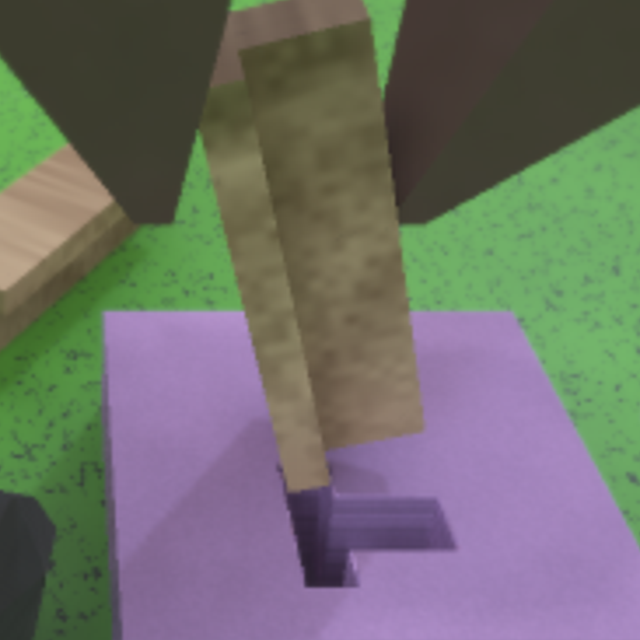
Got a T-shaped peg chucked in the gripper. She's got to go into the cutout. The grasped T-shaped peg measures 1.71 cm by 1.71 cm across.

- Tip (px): (346, 422)
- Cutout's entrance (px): (370, 521)
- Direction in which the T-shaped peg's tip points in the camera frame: [0.27, 0.77, 0.58]
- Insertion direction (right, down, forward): [0.00, 0.85, 0.52]
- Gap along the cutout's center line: 4.4 mm
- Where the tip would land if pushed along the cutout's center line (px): (342, 449)
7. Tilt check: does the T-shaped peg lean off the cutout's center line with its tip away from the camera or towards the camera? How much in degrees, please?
10.2° away
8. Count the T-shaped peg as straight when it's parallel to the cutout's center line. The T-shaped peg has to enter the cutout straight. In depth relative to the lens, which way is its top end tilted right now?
Toward the lens
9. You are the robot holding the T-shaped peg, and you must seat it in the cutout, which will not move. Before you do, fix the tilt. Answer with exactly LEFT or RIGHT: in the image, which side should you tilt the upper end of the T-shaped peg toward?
RIGHT
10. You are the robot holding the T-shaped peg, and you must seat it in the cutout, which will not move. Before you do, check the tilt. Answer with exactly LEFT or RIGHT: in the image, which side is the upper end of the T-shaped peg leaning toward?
LEFT
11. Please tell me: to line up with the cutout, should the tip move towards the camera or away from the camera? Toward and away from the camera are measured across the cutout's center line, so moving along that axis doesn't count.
Towards
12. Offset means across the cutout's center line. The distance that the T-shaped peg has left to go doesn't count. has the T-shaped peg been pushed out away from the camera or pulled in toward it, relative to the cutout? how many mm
pushed out away from the camera, 10.7 mm
